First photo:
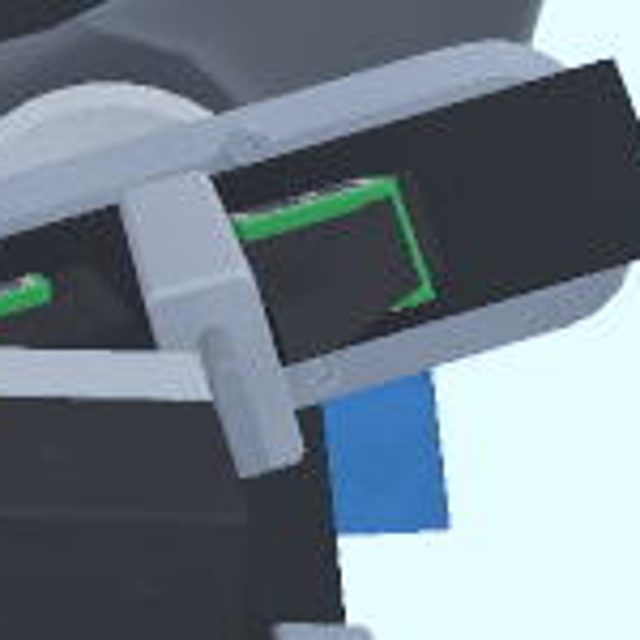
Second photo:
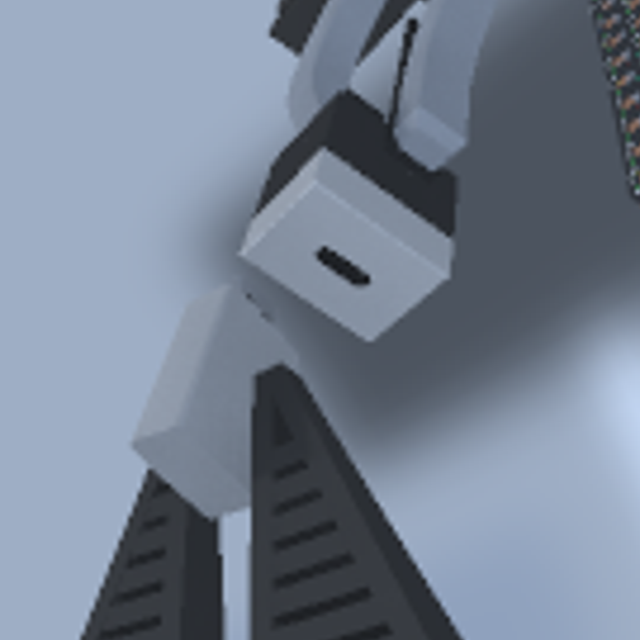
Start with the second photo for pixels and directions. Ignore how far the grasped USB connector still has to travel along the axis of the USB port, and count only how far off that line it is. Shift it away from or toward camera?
Toward
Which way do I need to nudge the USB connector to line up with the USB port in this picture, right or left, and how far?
Right, 10.4 mm
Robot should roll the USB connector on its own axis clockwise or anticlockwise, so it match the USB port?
anticlockwise
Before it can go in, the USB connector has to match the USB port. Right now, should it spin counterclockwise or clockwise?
counterclockwise
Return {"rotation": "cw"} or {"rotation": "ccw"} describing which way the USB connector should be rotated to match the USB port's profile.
{"rotation": "ccw"}
